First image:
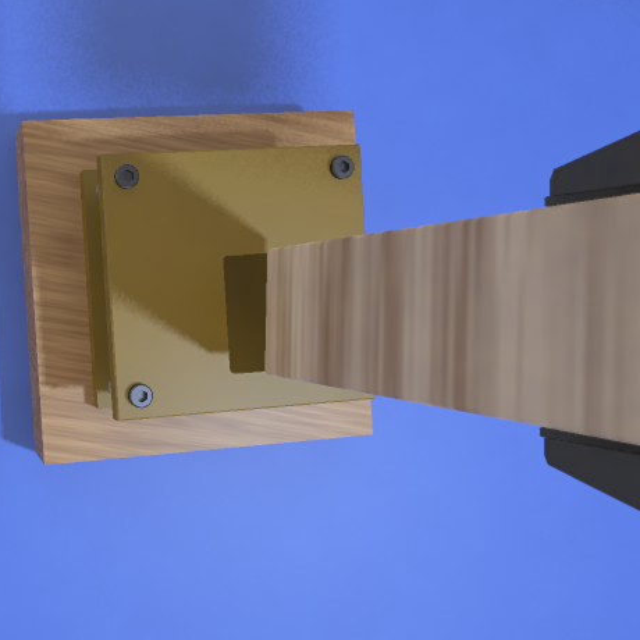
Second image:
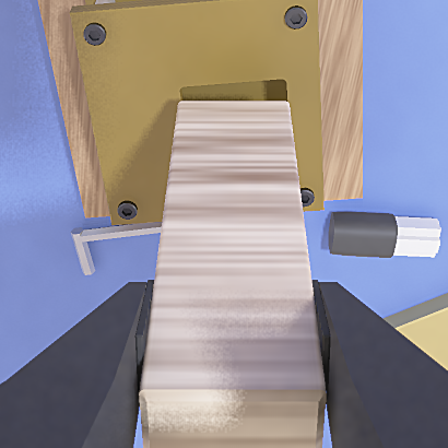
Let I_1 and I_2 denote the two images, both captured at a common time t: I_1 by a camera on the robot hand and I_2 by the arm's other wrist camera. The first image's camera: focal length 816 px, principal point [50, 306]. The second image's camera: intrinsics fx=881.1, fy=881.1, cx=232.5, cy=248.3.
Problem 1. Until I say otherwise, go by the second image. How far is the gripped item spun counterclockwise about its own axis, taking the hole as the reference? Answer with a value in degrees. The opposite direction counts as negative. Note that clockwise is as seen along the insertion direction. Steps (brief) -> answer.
Across its tip, its midline runs from [183, 124] to [284, 124]
Matched to the hole, that would run from [183, 128] to [284, 120]
So it's rolled about 5° clockwise
Final answer: -5
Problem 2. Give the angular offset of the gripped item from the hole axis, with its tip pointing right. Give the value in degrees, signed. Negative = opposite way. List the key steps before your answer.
Tip at [233, 124]
50 mm back along its center line: [233, 231]
If it were straight, that would be at [233, 240]
The difference has a component of 0.3 px left
At about 5.02 px/mm, that's 0.3 / 5.02 = 0.1 mm
Its back end leans asin(0.1 / 50) = 0° that way
Final answer: 0
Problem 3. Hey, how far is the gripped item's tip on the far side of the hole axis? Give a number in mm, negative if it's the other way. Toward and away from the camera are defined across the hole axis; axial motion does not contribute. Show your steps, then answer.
The second image: tip at [233, 124], hole at [235, 107]
The first image: tip at [292, 312], hole at [255, 312]
Let g be the gap along the axis, d the offset away from the second image's camera, and s the offset to the right in the second image
s ≈ -0.3 mm
In the second image it looks 4.1 mm out along the axis: 0.44 g + 0.9 d = 4.1
In the first image it looks 7.8 mm out along the axis: 0.38 g - 0.93 d + 0.01 s = 7.8
Solving: g = 14.4 mm, d = -2.5 mm
Final answer: -2.5
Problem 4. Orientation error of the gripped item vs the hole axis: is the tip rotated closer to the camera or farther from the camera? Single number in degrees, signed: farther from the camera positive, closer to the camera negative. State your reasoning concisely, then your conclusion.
If it were straight, the gripped item would be seen about 27° from end-on
It's seen about 25° from end-on
Its back end leans 27 - 25 = 2° closer to the camera, so its tip points farther from the camera
Final answer: +2
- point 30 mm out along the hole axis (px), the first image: [315, 314]
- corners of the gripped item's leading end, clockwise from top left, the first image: [269, 253], [317, 255], [315, 369], [267, 369]
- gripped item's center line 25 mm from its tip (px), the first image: [356, 313]
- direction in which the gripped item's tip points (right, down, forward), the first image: [-0.18, 0.00, 0.98]
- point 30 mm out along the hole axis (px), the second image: [235, 165]
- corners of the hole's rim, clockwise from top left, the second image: [179, 87], [286, 78], [289, 127], [185, 135]
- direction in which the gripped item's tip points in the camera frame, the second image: [0.00, -0.54, 0.84]
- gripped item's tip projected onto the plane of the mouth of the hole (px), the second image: [233, 98]
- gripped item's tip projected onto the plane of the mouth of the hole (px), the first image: [265, 311]
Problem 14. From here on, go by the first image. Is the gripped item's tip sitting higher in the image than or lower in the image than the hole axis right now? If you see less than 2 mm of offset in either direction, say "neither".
neither
